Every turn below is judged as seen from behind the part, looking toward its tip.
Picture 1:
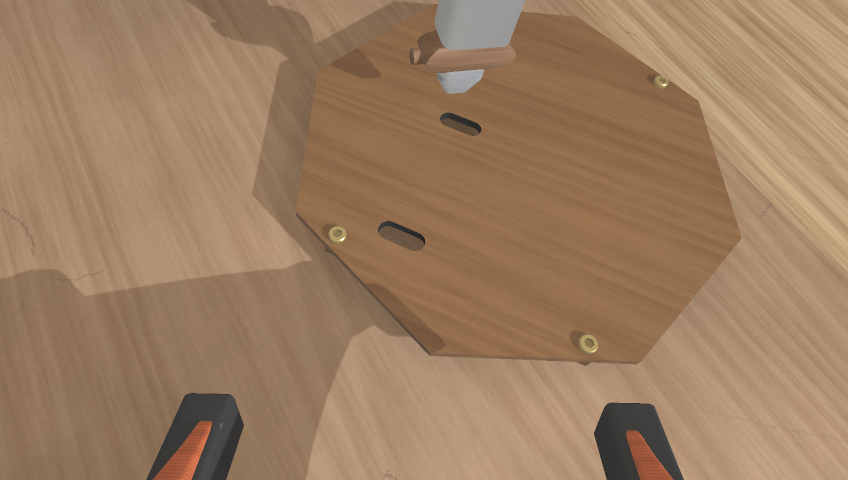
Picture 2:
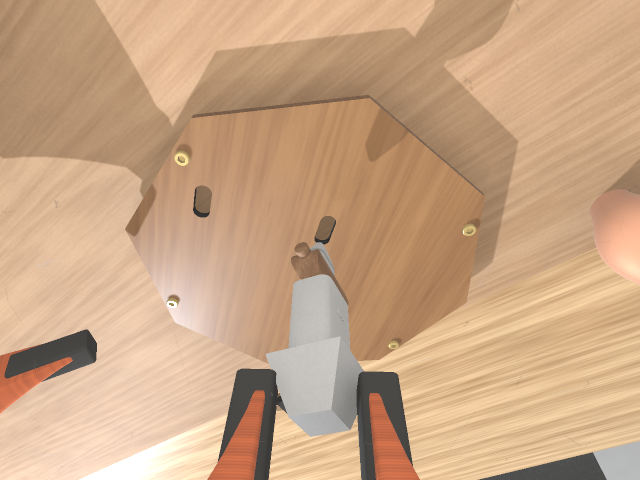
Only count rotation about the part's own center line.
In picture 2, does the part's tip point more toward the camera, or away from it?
away

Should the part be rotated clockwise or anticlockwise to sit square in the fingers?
clockwise
